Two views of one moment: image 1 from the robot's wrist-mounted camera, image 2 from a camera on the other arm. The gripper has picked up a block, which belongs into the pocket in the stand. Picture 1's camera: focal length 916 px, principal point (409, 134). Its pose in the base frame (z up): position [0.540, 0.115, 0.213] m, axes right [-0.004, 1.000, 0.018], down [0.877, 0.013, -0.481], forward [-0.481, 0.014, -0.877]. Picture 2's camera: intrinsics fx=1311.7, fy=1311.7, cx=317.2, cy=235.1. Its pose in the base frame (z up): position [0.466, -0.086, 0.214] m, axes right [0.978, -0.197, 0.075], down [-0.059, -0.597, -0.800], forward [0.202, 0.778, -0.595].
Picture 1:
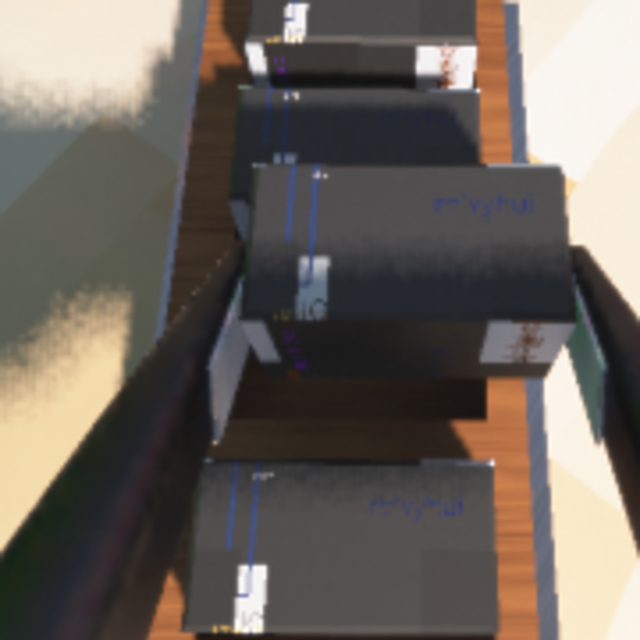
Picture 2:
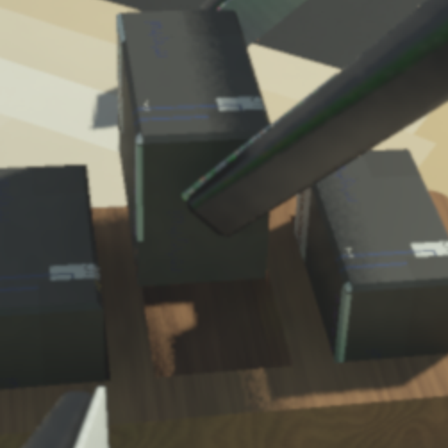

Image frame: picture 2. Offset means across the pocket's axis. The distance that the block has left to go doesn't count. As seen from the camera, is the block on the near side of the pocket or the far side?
far

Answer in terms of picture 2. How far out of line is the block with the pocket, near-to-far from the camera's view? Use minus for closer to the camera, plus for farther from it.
+8.6 mm

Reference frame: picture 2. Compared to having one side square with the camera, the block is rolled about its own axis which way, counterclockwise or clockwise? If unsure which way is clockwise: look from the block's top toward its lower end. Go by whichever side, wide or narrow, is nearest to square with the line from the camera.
counterclockwise

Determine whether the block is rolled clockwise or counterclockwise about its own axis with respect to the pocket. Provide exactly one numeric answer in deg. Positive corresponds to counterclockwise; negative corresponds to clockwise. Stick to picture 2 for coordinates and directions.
0

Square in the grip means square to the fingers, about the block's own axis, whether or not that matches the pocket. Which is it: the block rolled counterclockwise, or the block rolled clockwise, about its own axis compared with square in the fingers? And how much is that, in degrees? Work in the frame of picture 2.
0°

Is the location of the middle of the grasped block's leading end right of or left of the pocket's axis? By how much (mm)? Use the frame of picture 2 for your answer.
left, 4.3 mm
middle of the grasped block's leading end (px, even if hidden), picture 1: (408, 310)
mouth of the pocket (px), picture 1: (354, 348)
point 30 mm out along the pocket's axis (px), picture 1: (347, 291)
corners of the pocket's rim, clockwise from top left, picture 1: (230, 279), (482, 281), (488, 422), (216, 419)
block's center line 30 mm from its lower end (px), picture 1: (408, 241)
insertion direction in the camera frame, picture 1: [-0.02, 0.48, 0.88]
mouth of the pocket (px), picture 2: (208, 290)
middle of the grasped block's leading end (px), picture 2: (187, 213)
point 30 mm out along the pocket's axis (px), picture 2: (212, 160)
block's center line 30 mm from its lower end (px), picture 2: (190, 77)
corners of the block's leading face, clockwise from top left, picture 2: (123, 154), (226, 149), (259, 278), (143, 286)
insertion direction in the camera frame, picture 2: [-0.08, 0.80, 0.59]
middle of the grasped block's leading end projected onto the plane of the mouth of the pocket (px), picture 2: (186, 262)
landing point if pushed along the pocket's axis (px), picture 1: (406, 331)

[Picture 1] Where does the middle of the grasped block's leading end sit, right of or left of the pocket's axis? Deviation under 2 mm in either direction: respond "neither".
right

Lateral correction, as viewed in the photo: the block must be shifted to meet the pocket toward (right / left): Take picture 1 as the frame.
Left
